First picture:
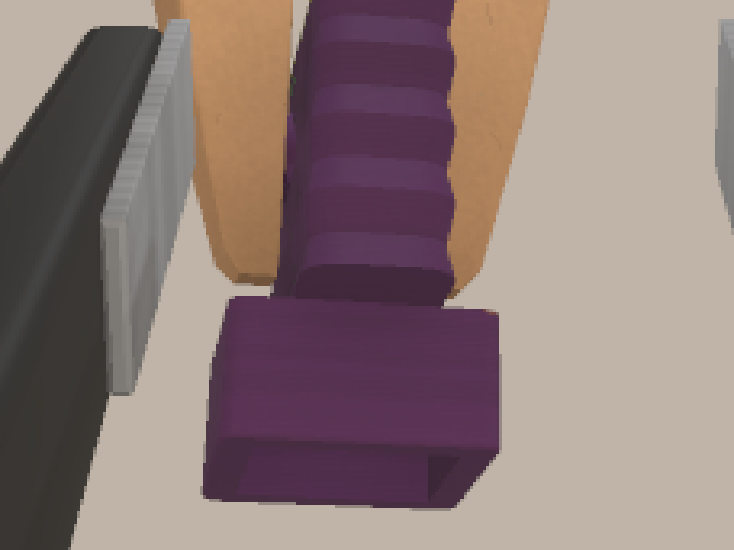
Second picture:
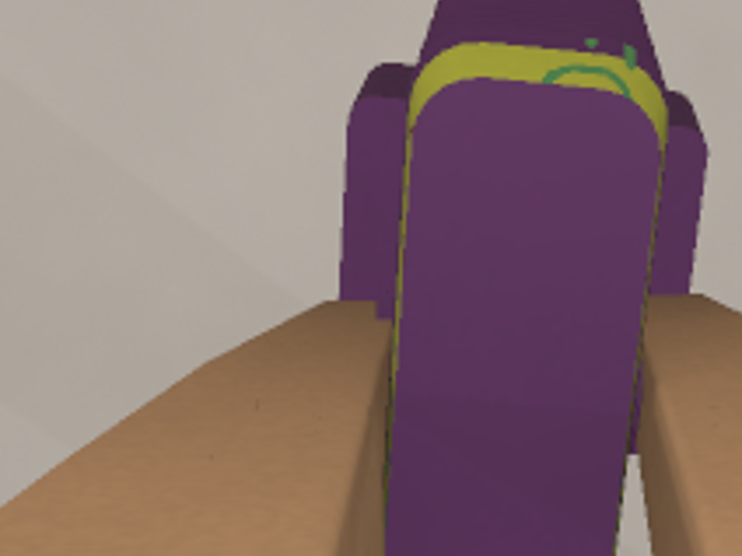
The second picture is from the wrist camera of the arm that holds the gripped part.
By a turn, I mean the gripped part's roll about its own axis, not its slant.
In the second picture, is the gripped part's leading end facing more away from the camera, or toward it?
Away
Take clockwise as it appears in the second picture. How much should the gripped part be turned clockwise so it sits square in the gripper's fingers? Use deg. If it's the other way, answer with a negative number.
-6
